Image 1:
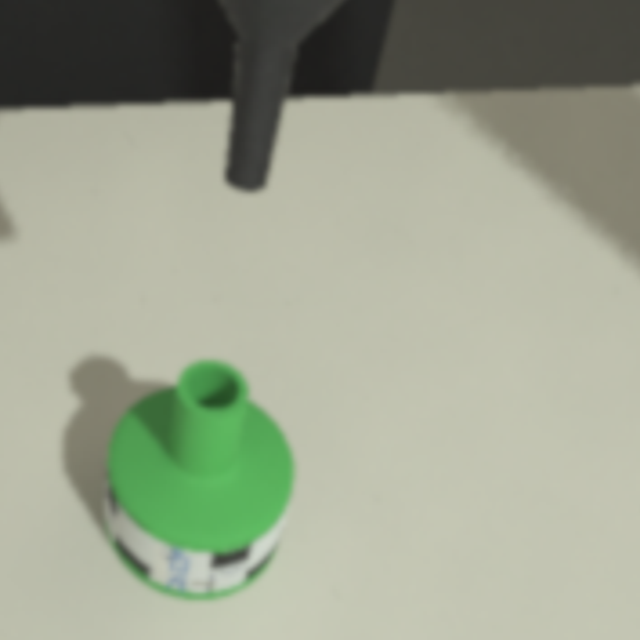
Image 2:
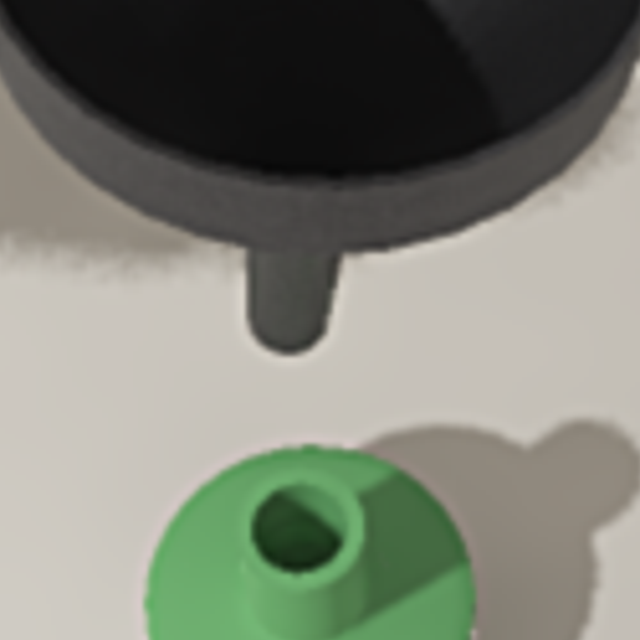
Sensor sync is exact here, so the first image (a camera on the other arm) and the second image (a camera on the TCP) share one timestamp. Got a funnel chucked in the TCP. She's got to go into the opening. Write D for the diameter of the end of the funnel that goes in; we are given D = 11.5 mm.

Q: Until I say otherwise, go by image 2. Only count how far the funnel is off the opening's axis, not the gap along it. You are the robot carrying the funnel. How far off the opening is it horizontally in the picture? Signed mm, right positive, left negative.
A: +2 mm
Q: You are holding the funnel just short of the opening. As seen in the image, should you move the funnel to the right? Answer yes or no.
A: No
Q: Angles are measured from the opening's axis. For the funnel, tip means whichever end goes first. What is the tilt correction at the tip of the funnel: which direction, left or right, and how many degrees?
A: Right, 5°
